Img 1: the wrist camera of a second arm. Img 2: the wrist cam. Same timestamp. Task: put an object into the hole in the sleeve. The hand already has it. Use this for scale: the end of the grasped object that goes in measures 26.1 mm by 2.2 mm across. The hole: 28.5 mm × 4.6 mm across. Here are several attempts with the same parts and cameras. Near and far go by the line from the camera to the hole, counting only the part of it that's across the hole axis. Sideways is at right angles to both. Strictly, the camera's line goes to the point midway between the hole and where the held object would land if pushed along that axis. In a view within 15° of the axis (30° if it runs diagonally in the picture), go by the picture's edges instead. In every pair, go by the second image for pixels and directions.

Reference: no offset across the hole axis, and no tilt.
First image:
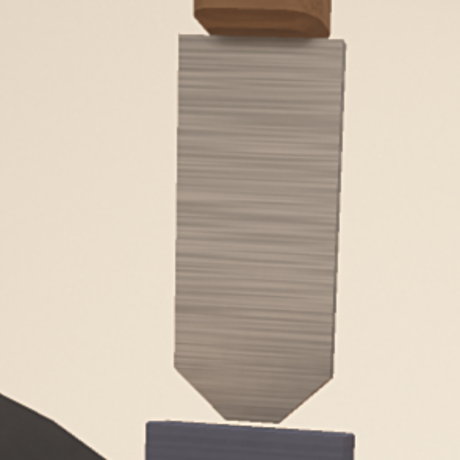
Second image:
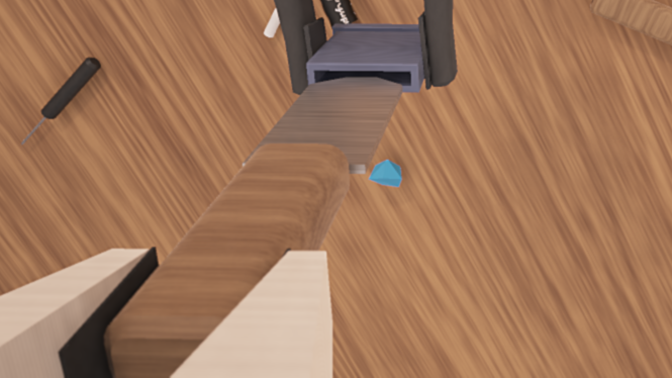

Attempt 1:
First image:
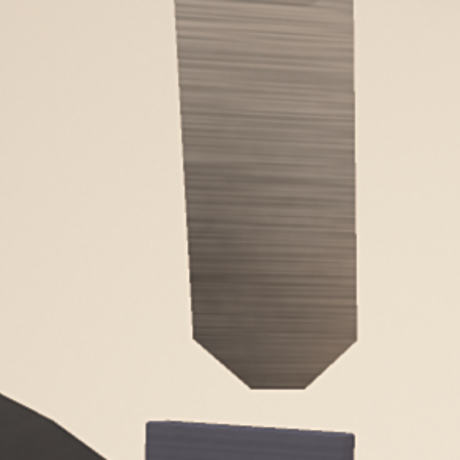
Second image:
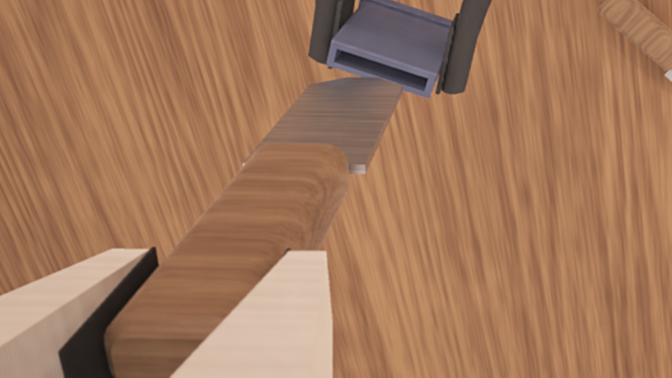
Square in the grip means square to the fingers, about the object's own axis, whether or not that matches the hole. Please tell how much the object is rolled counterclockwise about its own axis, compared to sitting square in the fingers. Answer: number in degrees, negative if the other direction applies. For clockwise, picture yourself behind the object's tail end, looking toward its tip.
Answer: 0

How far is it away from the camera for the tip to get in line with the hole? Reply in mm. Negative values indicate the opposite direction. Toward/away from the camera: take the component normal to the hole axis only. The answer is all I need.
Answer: -2.2

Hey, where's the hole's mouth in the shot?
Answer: (380, 70)

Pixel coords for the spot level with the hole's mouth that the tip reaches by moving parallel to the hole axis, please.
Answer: (367, 70)

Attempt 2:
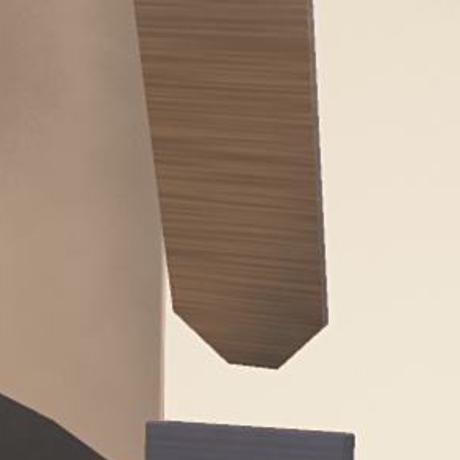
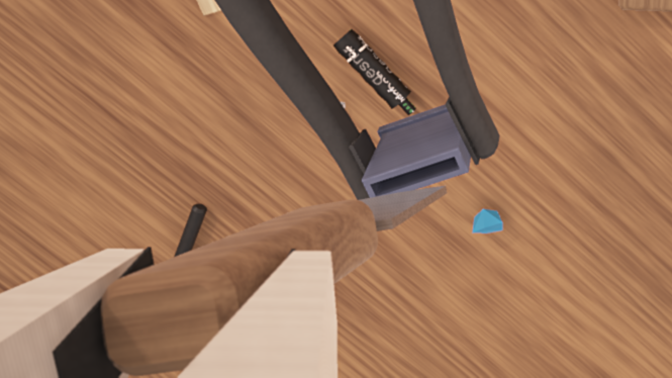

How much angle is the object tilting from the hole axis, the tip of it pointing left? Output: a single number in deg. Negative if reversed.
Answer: -13

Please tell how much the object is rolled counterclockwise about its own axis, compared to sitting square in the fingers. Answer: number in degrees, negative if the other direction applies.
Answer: 11

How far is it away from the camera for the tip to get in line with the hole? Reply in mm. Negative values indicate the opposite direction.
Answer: -0.1

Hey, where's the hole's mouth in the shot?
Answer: (414, 176)

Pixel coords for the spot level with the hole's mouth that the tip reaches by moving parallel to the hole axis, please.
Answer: (414, 177)
